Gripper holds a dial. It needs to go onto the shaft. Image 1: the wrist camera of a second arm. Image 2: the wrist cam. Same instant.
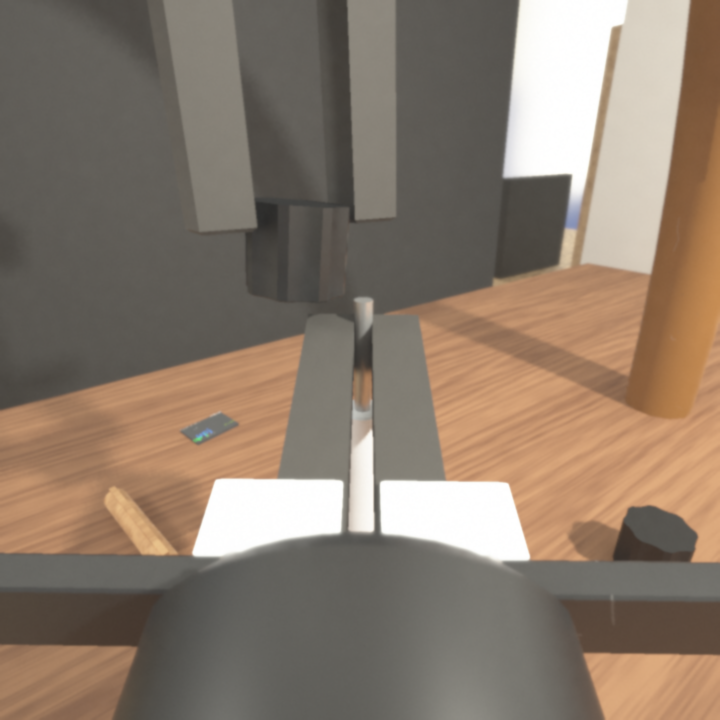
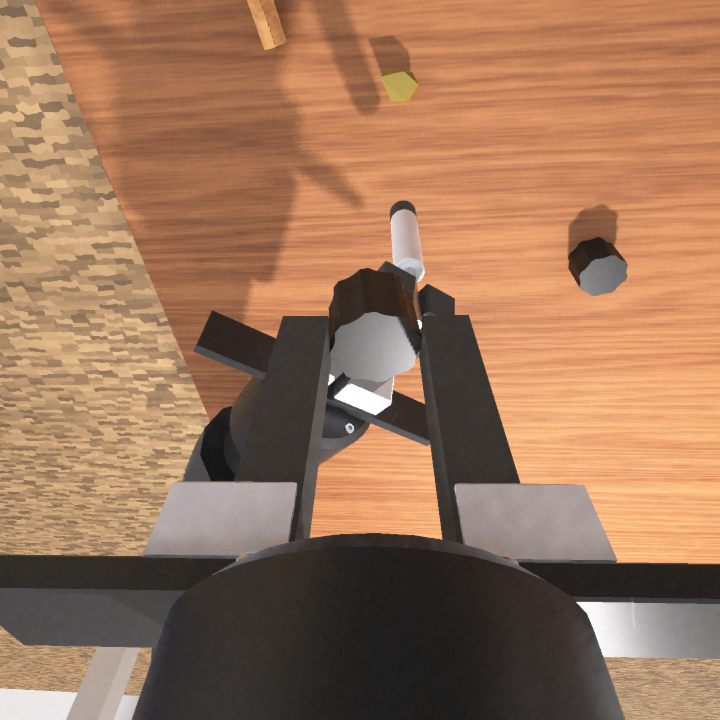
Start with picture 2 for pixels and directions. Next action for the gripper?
Tilt the dial's back end 5 deg left, pivoting on its leading end. Shift the dial 1.5 cm right and 1.2 cm away from the camera. Then push it straight on.
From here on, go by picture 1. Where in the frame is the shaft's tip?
[363, 300]
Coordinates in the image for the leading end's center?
[295, 290]
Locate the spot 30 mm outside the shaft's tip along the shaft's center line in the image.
[364, 185]
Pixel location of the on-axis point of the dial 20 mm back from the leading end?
[297, 216]
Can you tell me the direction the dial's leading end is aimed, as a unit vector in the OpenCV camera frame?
[-0.08, 0.92, 0.38]
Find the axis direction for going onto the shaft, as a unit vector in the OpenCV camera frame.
[-0.01, 0.91, 0.42]
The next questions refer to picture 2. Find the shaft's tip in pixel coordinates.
[414, 325]
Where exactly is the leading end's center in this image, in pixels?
[370, 303]
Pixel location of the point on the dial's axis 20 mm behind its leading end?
[375, 342]
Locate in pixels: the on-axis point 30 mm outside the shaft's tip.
[421, 386]
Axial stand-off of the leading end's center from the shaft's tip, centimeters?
0.2 cm
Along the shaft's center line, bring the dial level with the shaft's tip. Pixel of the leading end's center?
[370, 299]
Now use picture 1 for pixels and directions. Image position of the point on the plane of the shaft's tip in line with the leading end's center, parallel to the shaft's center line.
[295, 298]
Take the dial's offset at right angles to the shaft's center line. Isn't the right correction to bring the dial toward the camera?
Yes
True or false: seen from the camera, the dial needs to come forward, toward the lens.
True
